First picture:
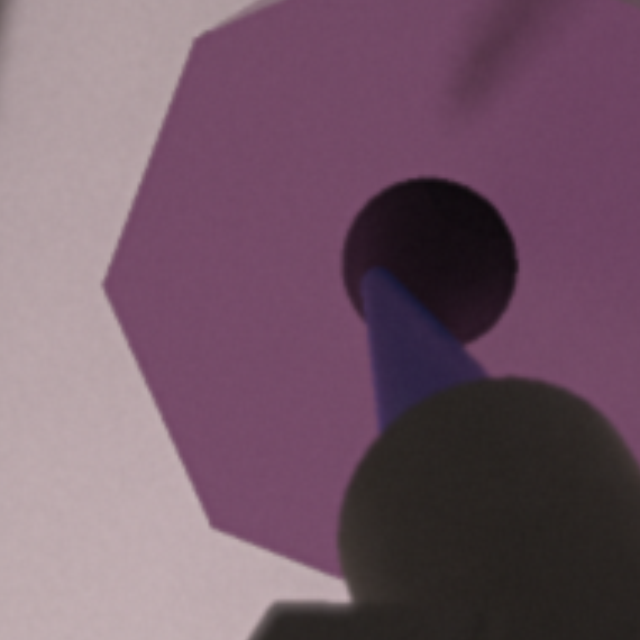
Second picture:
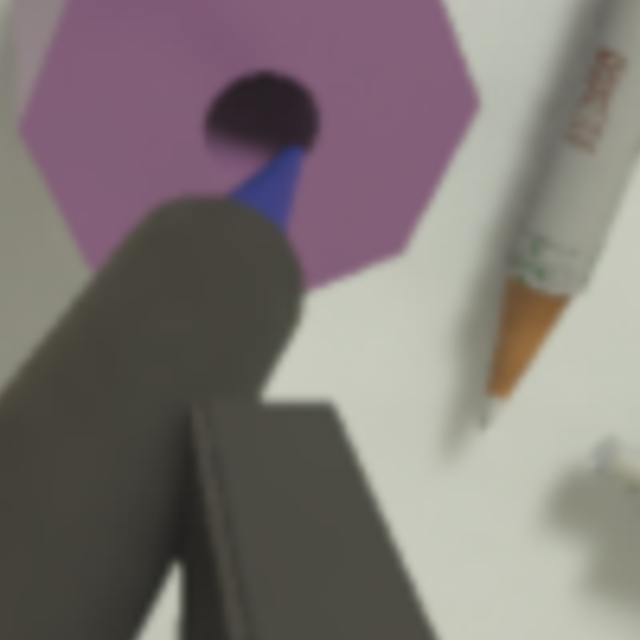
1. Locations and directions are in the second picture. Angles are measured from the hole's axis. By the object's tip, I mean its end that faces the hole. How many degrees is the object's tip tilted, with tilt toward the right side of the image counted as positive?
16°
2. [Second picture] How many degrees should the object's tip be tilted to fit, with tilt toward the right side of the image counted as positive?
-16°
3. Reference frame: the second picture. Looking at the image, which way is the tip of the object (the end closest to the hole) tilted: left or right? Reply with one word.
right
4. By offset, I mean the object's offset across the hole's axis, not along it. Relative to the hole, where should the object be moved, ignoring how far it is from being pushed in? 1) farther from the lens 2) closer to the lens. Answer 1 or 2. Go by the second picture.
2
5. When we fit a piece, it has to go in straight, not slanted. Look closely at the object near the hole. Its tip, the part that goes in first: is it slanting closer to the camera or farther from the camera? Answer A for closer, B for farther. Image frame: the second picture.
B
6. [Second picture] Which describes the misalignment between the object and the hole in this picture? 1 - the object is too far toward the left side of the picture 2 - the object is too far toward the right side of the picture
2
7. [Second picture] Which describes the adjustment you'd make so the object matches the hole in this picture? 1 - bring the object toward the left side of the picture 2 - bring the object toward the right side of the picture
1
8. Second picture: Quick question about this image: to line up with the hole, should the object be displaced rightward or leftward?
It should be displaced leftward.
